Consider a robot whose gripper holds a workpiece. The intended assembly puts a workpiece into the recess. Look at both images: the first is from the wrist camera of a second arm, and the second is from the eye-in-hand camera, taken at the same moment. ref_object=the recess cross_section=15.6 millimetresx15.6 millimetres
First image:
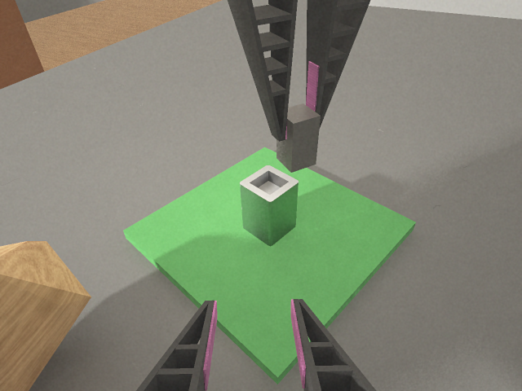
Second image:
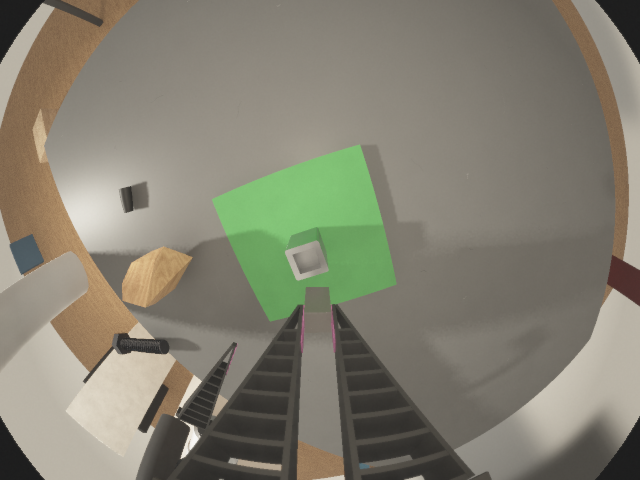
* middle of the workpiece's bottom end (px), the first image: [295, 161]
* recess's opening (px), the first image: [269, 182]
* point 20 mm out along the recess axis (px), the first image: [268, 151]
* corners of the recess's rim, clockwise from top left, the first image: [249, 182], [268, 170], [289, 181], [269, 195]
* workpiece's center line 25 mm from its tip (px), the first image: [298, 115]
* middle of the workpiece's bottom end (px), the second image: [317, 296]
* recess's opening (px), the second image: [307, 261]
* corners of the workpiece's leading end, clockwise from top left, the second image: [305, 287], [328, 286], [328, 305], [306, 305]
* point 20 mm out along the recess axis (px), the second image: [305, 274]
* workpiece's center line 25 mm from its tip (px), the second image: [317, 321]
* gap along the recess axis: 2.1 cm
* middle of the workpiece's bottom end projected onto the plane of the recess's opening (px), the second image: [317, 280]
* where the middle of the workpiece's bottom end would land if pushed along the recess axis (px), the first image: [294, 193]
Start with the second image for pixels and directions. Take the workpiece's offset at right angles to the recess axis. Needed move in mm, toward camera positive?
15 mm
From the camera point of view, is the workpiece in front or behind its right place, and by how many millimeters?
Behind, 15 mm
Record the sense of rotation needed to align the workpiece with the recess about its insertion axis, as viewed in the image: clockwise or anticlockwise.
anticlockwise
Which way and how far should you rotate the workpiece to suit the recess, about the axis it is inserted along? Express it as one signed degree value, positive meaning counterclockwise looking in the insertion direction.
+18°
